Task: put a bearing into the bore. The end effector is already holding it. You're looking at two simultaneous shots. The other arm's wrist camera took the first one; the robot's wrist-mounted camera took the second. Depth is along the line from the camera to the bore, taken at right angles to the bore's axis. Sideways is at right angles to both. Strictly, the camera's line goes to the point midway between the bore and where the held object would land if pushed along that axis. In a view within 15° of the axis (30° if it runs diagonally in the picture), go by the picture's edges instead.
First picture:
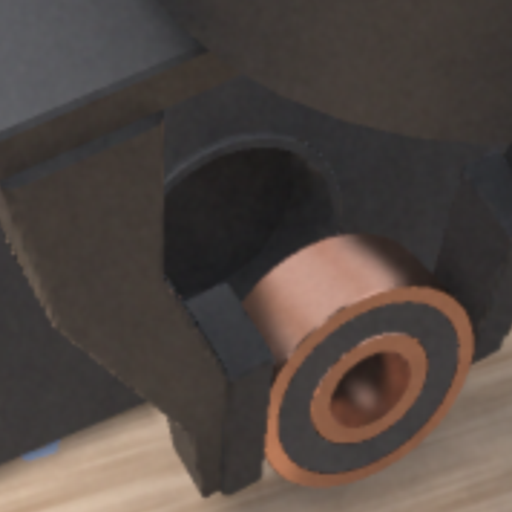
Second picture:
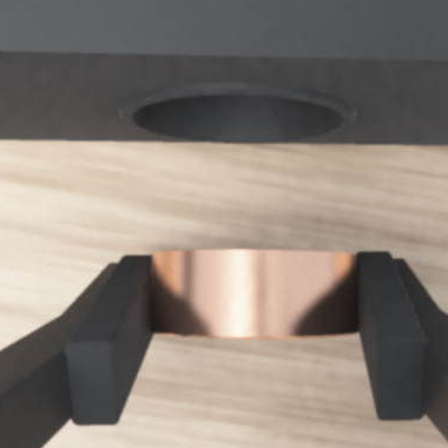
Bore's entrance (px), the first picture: [234, 247]
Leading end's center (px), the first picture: [324, 335]
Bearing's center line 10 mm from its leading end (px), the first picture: [359, 377]
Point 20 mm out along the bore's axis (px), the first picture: [298, 321]
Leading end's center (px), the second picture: [256, 255]
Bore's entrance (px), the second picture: [238, 121]
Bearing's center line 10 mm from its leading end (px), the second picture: [255, 315]
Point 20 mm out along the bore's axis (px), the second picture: [238, 241]
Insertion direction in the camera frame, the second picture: [0.00, -1.00, 0.05]
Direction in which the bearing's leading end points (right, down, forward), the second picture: [0.01, -1.00, 0.05]
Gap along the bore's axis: 22 mm
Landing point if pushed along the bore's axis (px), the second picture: [255, 125]
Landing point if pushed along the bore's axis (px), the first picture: [252, 253]
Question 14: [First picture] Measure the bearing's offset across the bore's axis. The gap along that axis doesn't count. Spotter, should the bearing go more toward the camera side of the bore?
Yes
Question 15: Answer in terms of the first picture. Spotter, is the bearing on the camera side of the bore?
No
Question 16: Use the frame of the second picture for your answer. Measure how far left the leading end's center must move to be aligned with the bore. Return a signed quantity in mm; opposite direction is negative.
3
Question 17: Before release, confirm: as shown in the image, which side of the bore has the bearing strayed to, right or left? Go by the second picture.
Right
